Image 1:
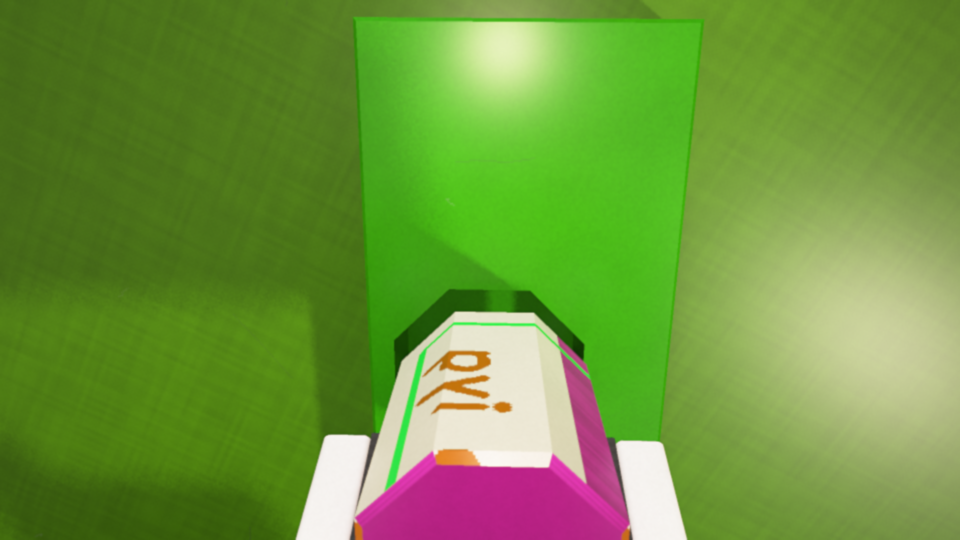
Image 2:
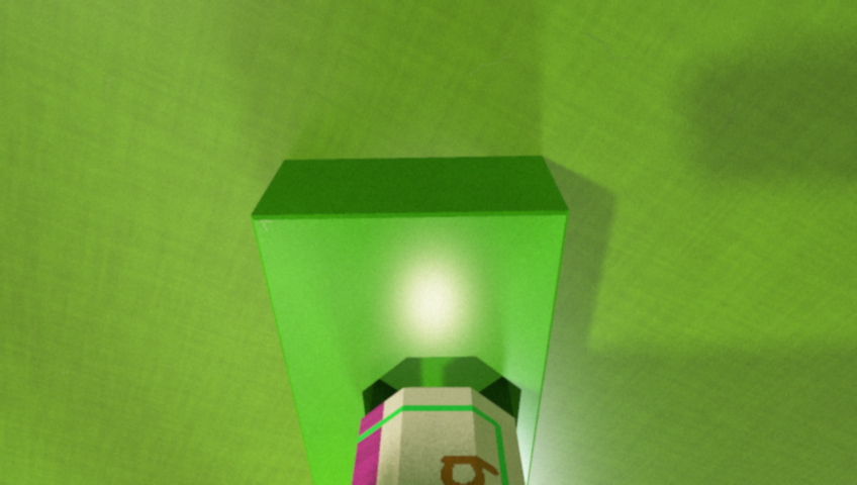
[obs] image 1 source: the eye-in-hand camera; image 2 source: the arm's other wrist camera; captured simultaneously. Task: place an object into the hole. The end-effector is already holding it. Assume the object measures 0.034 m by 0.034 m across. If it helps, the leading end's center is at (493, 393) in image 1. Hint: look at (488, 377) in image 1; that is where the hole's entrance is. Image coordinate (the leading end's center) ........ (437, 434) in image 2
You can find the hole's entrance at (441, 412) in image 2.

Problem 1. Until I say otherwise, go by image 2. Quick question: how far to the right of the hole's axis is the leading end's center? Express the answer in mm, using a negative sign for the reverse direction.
-1.1
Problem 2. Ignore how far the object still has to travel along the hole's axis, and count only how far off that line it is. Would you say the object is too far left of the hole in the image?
Yes
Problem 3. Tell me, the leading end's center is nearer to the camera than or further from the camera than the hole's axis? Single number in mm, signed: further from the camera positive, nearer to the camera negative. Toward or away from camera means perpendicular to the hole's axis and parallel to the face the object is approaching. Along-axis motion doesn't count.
-0.1
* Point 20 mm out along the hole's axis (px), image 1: (485, 432)
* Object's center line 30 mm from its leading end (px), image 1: (491, 493)
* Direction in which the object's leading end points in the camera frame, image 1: [0.03, -0.32, 0.95]
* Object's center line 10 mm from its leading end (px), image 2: (438, 474)
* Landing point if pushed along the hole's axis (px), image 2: (437, 412)
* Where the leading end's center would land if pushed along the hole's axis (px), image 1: (493, 378)
